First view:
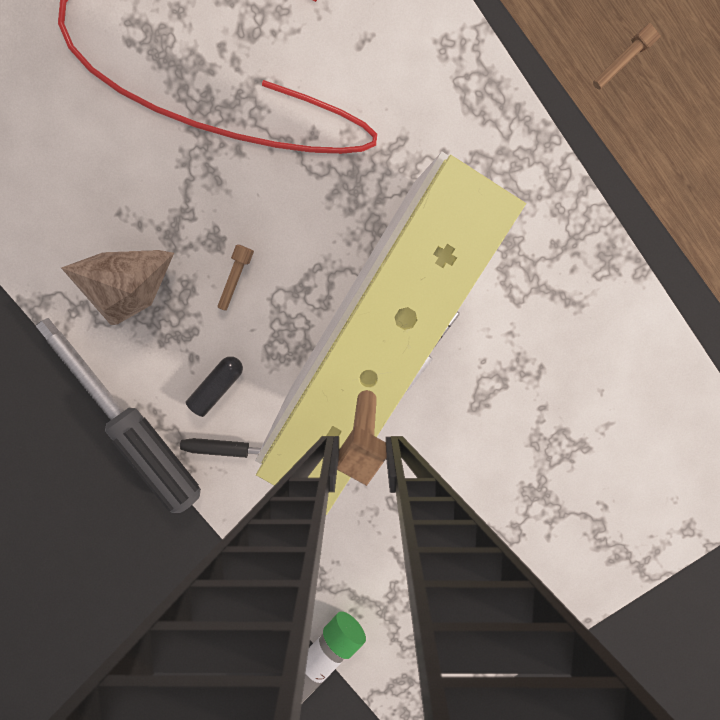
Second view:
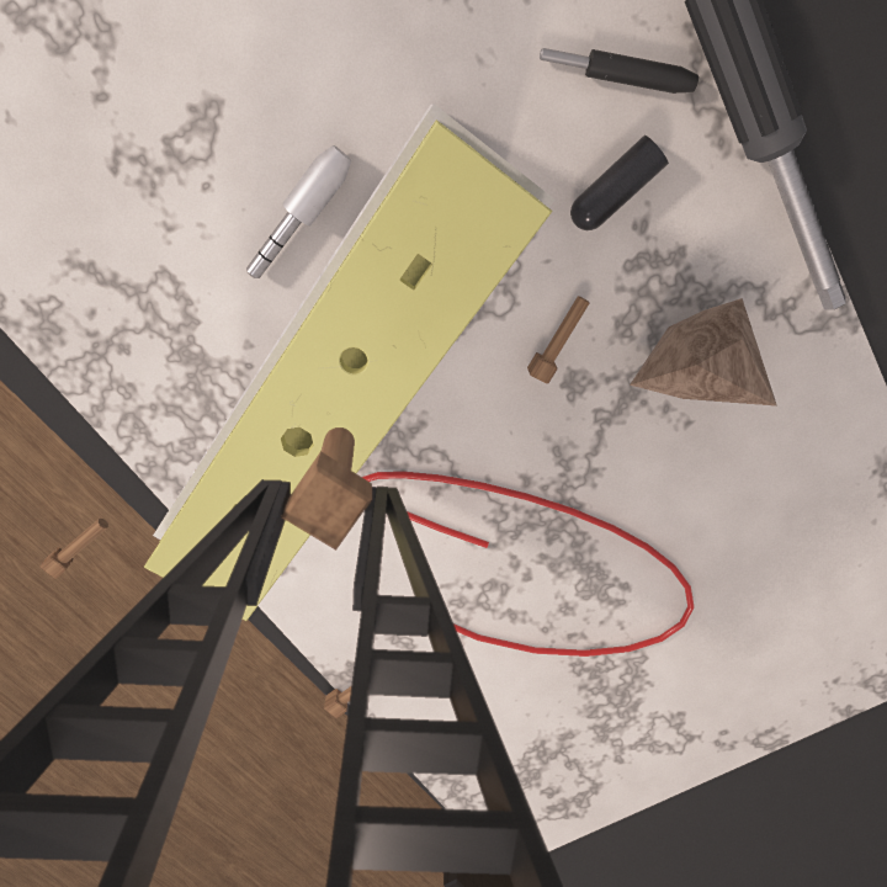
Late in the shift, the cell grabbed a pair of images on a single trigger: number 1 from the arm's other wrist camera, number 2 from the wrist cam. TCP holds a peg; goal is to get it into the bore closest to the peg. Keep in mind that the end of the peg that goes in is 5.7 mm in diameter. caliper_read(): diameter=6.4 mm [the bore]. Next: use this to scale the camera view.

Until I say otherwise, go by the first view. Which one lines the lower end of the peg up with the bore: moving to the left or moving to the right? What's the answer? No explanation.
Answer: right
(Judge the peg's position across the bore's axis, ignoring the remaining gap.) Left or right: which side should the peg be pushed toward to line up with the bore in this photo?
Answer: right
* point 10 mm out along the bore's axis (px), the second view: (349, 375)
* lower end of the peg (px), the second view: (339, 441)
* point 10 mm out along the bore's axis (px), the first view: (368, 385)
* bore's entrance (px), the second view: (353, 361)
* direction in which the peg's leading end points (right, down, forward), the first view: [0.05, -0.36, 0.93]
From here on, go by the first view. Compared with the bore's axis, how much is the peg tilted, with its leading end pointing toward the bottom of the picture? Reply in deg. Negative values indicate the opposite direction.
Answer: -10
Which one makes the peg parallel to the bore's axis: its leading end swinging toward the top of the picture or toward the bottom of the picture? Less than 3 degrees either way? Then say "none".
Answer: down
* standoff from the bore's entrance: 38.9 mm
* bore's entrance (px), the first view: (368, 378)
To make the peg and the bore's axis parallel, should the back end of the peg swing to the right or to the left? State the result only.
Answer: right
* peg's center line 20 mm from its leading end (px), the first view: (363, 430)
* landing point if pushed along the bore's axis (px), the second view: (356, 373)
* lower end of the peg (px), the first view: (366, 398)
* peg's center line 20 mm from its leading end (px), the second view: (333, 473)
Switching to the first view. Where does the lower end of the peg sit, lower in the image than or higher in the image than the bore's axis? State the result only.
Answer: higher
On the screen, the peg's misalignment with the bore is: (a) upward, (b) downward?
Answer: (a) upward
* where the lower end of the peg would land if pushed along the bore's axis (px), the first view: (366, 370)
